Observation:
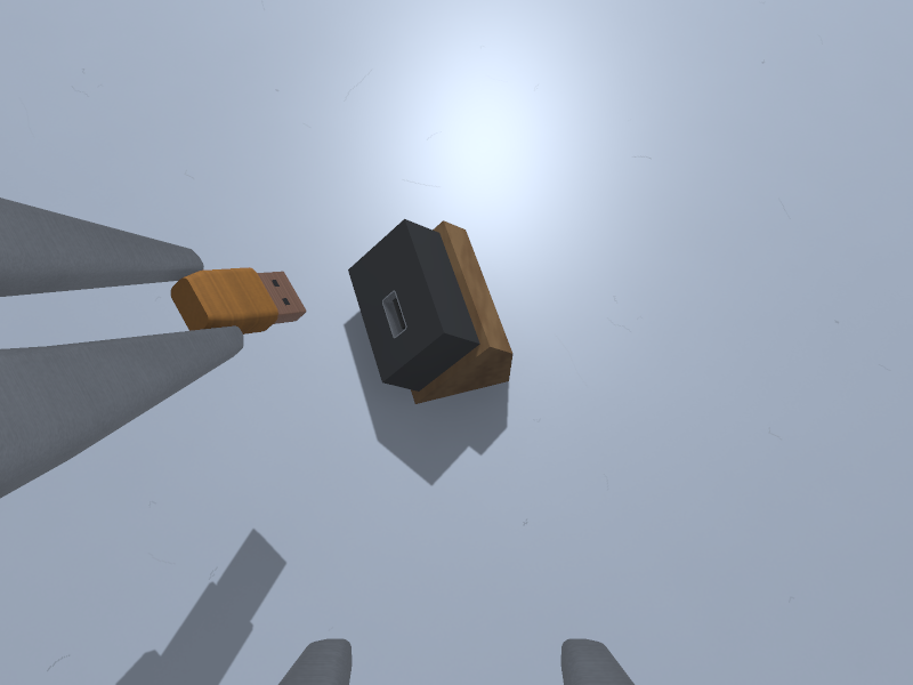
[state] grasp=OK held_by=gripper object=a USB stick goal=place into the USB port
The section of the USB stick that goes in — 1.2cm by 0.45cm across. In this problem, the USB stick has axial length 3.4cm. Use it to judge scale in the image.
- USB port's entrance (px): [394, 314]
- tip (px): [290, 296]
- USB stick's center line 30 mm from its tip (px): [202, 304]
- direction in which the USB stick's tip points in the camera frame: [0.51, -0.10, 0.85]
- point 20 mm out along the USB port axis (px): [339, 297]
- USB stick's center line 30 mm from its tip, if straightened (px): [185, 265]
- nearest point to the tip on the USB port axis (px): [286, 280]
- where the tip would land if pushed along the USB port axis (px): [398, 328]
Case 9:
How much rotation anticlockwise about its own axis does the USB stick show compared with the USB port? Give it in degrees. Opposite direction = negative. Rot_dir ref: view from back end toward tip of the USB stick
0
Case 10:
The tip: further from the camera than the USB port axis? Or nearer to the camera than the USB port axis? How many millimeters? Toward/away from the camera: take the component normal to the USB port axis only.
nearer, 3.2 mm
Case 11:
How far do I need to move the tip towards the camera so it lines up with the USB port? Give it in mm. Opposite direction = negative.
-3.2
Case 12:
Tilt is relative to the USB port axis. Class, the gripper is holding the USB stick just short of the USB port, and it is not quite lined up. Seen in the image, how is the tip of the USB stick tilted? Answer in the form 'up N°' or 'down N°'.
up 14°
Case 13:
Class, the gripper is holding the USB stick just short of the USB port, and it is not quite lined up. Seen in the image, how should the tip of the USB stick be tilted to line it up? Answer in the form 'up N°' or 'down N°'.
down 14°
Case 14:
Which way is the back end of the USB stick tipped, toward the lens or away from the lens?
Toward the lens
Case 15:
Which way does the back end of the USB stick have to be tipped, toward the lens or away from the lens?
Away from the lens
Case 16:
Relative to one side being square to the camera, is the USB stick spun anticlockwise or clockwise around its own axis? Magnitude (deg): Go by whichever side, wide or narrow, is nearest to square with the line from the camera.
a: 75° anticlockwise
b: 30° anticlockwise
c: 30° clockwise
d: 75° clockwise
b
